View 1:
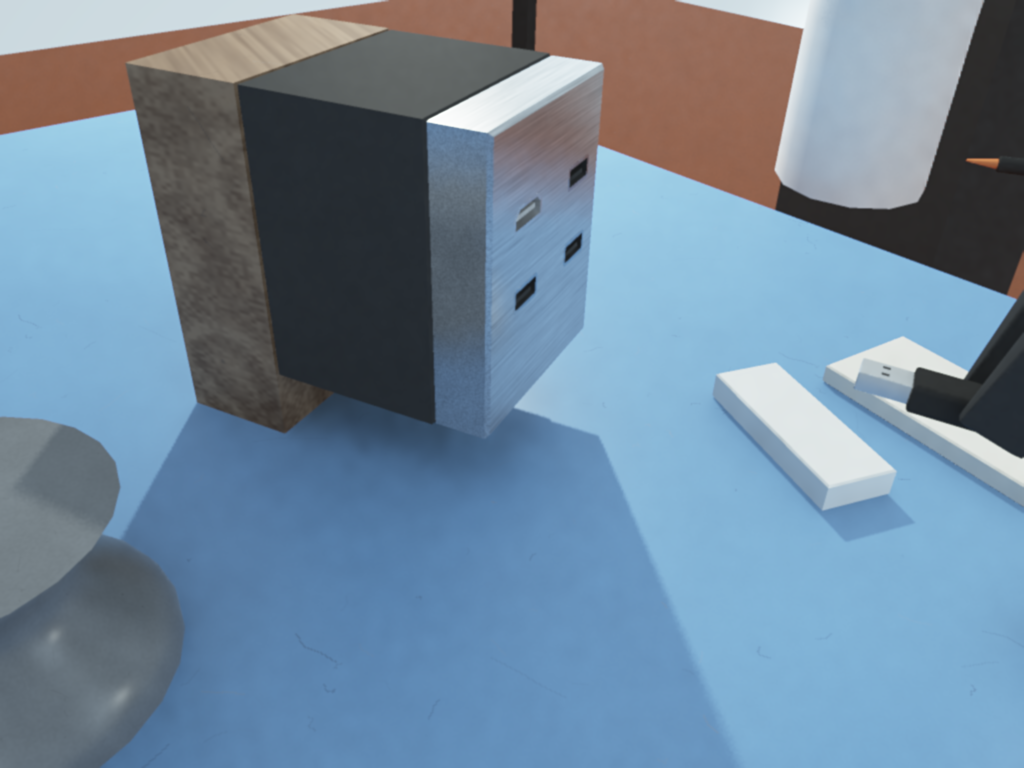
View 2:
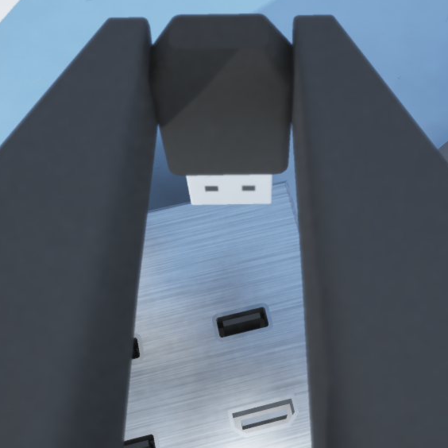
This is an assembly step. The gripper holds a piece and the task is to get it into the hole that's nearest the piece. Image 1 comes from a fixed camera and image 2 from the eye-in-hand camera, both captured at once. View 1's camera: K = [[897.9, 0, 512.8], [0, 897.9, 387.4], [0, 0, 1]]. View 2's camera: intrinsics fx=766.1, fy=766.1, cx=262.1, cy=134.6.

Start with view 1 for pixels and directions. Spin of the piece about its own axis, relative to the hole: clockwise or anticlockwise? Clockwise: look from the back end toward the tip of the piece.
Clockwise
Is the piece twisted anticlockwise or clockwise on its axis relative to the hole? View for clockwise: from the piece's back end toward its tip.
Clockwise
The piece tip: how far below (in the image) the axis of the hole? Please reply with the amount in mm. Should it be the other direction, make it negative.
-1.3
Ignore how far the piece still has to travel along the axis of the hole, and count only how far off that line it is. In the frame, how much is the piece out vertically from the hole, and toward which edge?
1.3 mm, toward the top edge
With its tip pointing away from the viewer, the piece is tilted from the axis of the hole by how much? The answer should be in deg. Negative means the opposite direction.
-1
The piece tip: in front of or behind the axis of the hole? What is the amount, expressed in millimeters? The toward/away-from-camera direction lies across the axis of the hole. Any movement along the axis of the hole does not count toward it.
Behind, 0.5 mm
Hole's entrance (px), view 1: (525, 293)
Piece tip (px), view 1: (858, 372)
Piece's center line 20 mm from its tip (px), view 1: (947, 398)
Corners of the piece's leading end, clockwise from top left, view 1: (863, 357), (859, 371), (853, 389), (857, 374)
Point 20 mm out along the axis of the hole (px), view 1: (594, 310)
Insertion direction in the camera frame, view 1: [-0.90, -0.27, 0.36]
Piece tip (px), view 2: (231, 191)
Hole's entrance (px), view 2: (242, 322)
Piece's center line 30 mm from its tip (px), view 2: (222, 80)
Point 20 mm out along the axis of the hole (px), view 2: (241, 301)
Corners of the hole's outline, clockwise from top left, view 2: (215, 318), (264, 306), (269, 326), (220, 338)
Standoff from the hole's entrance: 86.9 mm
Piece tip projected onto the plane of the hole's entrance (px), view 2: (239, 326)
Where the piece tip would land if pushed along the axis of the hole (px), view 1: (527, 289)
